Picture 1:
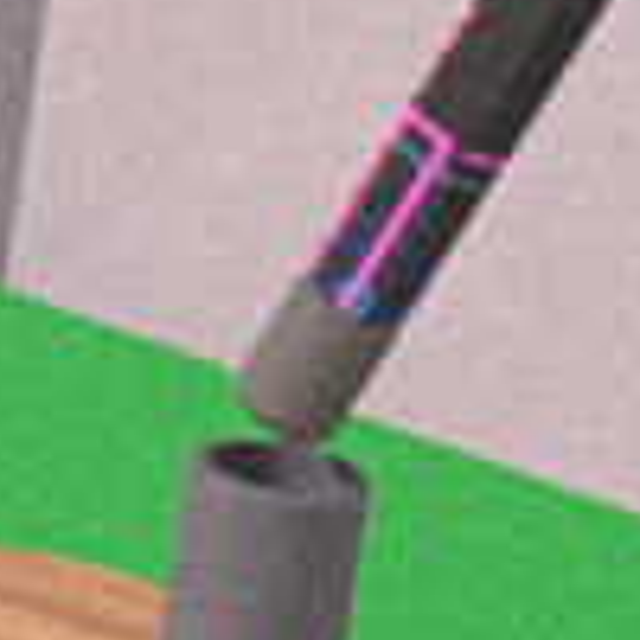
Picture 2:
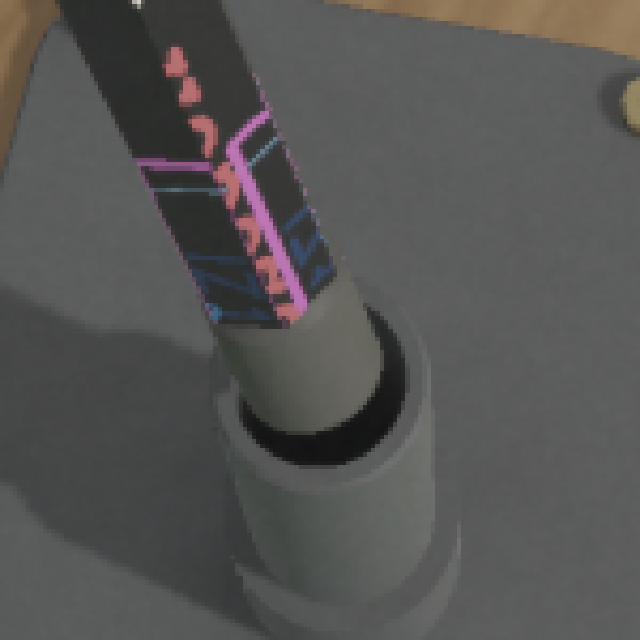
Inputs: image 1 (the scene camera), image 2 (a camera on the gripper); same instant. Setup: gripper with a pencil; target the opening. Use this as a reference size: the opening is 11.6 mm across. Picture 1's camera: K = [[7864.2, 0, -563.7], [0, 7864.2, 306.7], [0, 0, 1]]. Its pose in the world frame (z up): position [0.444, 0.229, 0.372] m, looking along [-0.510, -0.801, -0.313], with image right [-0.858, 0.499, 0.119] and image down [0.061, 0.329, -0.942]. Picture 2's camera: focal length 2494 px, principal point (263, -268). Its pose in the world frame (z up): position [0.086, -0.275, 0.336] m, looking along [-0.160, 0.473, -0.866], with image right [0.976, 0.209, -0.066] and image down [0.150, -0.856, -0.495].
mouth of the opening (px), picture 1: (280, 467)
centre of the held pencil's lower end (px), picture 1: (277, 418)
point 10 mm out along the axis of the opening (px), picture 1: (299, 348)
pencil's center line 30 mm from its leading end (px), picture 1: (473, 109)
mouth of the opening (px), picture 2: (318, 378)
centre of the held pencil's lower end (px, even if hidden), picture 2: (316, 378)
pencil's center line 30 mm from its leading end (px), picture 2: (180, 83)
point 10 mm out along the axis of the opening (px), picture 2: (311, 334)
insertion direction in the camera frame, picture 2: [0.07, 0.49, 0.87]
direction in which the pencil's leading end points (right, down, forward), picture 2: [0.27, 0.72, 0.64]
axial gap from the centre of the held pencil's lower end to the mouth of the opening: 0.4 cm
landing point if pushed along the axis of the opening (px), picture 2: (318, 394)
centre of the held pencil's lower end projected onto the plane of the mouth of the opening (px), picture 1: (270, 463)

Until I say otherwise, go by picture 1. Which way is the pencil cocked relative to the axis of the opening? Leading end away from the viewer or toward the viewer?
away

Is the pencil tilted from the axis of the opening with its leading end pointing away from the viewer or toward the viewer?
away

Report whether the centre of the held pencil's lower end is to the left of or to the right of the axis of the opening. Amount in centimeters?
left, 0.1 cm

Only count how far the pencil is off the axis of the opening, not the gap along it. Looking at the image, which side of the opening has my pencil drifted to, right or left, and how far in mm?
Left, 1 mm

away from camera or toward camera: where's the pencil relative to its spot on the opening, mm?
away from camera, 1 mm

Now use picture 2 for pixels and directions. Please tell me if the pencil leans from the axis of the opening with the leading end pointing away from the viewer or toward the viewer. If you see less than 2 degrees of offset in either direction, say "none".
toward

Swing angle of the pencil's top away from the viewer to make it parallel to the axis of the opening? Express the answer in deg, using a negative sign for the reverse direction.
-20
